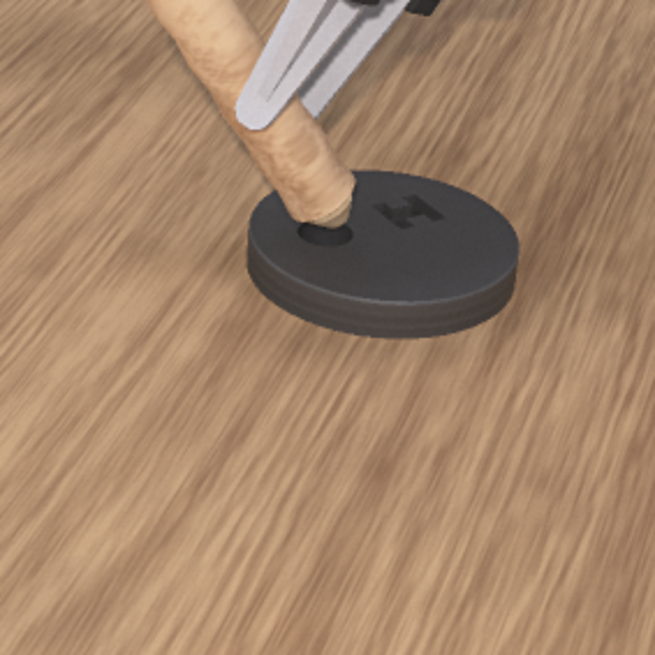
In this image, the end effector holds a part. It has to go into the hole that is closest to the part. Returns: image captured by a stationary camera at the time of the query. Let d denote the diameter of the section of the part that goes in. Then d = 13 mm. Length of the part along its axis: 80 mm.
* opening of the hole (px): (325, 232)
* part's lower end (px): (337, 219)

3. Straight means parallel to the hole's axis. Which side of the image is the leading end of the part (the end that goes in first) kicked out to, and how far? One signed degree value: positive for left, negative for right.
-33°

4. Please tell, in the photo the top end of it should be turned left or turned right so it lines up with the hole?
right
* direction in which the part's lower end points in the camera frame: [0.50, 0.72, 0.48]

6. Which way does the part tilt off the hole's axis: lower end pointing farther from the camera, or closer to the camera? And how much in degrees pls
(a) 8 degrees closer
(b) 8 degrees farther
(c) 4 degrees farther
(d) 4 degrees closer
b

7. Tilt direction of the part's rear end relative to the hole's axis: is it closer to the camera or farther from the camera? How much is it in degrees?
8 degrees closer
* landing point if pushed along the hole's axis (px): (337, 226)
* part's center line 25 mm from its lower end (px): (287, 144)

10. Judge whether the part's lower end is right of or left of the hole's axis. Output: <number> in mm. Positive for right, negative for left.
2.7

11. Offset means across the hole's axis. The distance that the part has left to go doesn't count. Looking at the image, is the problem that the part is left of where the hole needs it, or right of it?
It's right of it.

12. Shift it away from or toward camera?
Toward
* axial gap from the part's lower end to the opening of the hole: 1.9 mm
